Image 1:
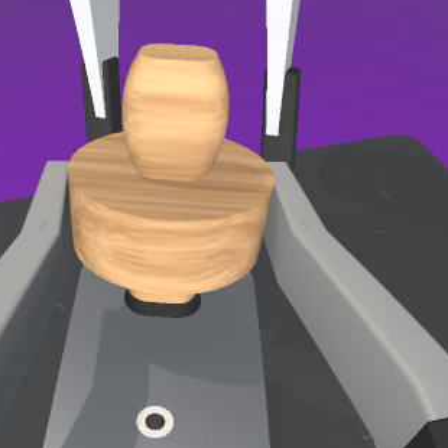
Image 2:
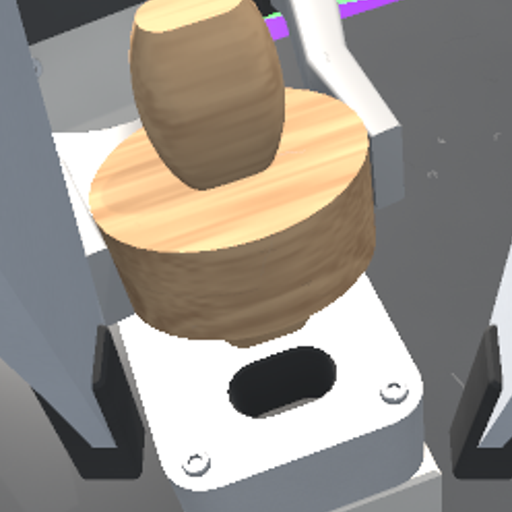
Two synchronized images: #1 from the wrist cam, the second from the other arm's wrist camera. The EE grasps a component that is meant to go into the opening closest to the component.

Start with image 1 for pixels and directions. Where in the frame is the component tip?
(162, 288)

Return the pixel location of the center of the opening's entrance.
(162, 297)

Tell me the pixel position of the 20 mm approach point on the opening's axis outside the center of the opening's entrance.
(167, 239)

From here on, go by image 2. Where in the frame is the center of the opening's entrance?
(282, 381)

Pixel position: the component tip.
(265, 321)

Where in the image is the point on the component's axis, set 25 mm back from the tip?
(238, 209)

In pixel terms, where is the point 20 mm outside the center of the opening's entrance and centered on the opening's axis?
(264, 304)

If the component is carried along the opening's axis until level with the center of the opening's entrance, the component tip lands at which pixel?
(274, 356)

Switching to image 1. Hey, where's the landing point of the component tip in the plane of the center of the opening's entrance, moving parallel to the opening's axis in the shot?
(160, 314)

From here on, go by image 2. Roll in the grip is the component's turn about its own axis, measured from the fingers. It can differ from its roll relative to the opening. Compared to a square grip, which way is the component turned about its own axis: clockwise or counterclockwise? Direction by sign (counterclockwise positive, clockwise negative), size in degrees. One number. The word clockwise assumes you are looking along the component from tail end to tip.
-6

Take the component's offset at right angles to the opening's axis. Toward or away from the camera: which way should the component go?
Toward the camera

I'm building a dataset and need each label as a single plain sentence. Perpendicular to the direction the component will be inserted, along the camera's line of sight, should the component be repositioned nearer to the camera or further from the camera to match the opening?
It should be repositioned nearer to the camera.

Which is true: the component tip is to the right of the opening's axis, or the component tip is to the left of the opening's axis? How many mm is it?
0 mm

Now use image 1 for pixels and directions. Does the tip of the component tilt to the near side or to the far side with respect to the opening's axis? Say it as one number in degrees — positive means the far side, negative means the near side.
0
